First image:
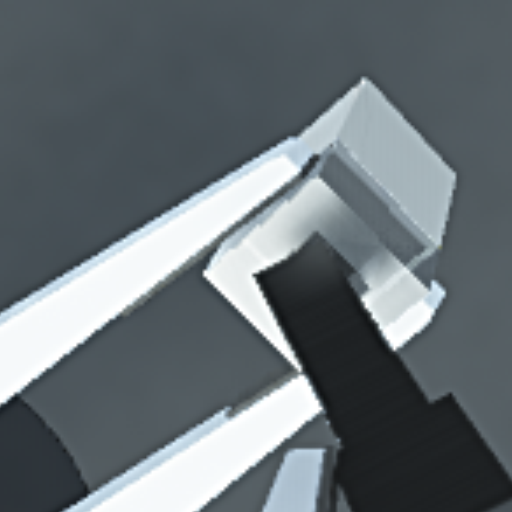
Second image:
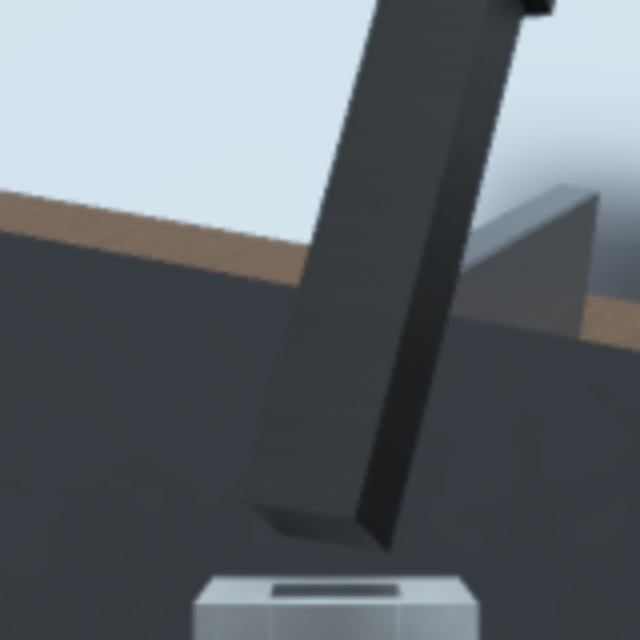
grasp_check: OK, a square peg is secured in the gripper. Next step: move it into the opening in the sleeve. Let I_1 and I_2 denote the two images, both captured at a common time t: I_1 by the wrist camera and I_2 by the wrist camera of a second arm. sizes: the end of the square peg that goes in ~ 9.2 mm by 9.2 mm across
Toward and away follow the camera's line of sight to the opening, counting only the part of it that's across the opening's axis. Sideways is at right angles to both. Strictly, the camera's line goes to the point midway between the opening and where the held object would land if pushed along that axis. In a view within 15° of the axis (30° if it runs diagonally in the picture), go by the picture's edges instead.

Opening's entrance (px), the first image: (316, 283)
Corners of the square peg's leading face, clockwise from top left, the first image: (251, 274), (321, 240), (350, 303), (283, 336)
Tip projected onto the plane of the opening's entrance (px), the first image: (308, 274)
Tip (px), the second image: (315, 527)

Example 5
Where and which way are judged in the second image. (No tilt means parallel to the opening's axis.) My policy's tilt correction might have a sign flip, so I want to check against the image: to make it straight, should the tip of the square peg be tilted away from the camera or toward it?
The tip should be tilted away from the camera.

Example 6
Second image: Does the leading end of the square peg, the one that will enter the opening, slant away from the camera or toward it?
toward
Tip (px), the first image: (302, 289)
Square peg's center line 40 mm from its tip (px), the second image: (437, 62)

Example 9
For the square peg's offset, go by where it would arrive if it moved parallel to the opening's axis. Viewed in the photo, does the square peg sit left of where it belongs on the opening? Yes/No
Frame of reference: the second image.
Yes

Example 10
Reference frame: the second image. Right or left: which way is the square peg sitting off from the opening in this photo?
left
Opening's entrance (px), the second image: (335, 590)
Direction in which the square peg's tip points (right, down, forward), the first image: [-0.30, -0.39, 0.87]
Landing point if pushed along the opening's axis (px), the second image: (315, 590)

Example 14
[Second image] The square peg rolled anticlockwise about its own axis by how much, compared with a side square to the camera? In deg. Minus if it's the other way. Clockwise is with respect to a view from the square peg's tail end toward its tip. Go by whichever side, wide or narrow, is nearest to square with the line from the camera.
-22.1
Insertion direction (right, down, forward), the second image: [0.00, 1.00, 0.04]
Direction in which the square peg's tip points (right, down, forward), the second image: [-0.25, 0.94, -0.24]

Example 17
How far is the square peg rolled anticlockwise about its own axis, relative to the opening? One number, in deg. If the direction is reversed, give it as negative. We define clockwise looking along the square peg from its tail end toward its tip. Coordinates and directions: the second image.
-20.3

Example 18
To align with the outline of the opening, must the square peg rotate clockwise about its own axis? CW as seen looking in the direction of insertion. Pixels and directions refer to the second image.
No
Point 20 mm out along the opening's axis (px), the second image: (335, 326)
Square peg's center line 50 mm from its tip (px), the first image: (417, 484)

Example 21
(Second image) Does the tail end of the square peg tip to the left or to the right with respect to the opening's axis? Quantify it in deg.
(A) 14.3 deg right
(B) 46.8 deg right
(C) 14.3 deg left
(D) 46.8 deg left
A

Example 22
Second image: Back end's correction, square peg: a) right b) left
b
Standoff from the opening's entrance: 4.8 mm

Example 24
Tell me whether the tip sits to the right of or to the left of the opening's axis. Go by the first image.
Left

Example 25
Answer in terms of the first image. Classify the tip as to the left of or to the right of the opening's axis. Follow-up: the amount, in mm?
Left, 1.3 mm
